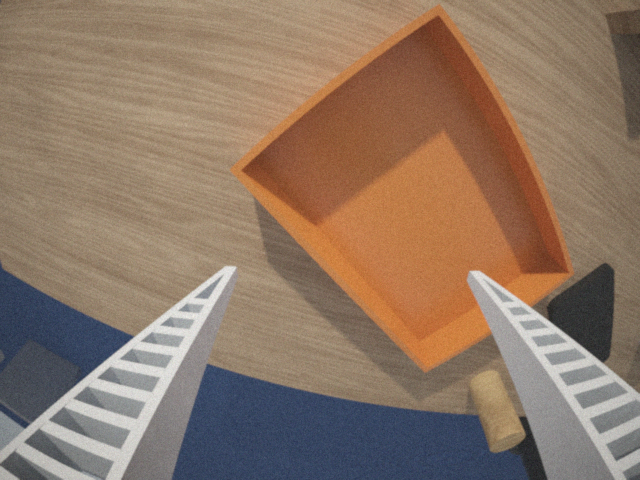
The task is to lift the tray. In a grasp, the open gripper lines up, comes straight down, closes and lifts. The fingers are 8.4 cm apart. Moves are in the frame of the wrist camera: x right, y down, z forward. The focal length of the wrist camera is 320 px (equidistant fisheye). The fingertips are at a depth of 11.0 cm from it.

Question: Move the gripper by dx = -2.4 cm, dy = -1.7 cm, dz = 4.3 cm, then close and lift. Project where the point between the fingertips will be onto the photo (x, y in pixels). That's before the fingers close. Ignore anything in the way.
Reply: (296, 229)

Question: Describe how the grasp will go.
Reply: The fingers miss it, and close on air.

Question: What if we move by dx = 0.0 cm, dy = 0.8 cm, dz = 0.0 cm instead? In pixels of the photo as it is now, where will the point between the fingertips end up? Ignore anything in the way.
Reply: (356, 299)

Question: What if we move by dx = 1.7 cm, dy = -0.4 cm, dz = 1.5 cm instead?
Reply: (394, 261)
